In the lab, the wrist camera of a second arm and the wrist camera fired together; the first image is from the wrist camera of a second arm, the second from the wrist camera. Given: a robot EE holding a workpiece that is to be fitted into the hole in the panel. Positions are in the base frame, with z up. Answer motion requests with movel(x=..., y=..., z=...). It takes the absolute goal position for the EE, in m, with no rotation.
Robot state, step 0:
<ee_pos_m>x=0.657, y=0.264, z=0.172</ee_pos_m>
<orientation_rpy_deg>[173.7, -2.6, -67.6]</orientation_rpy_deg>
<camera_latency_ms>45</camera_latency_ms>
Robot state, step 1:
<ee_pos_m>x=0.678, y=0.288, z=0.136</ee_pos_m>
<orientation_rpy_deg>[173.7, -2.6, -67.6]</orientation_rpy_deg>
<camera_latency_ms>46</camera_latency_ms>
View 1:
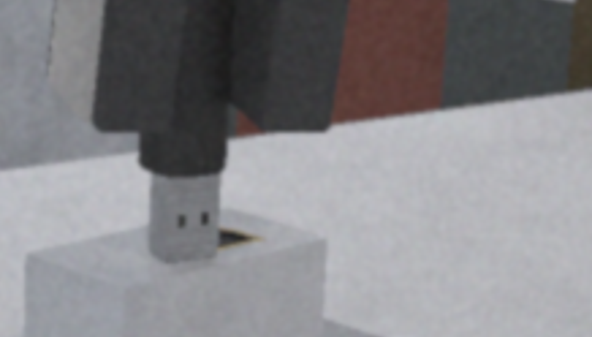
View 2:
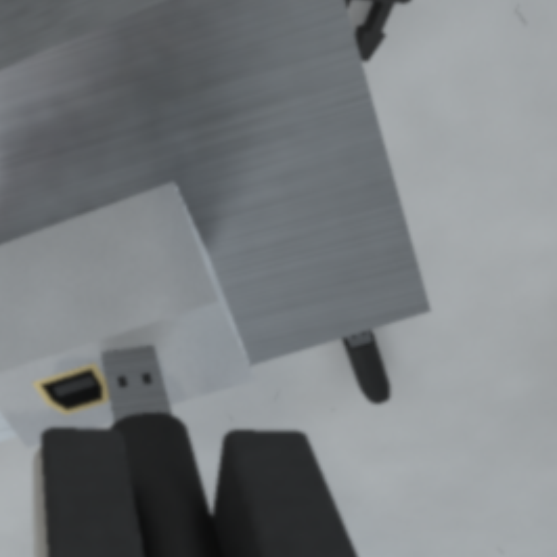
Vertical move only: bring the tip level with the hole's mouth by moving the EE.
movel(x=0.678, y=0.288, z=0.136)

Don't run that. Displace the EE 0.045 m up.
movel(x=0.678, y=0.288, z=0.181)
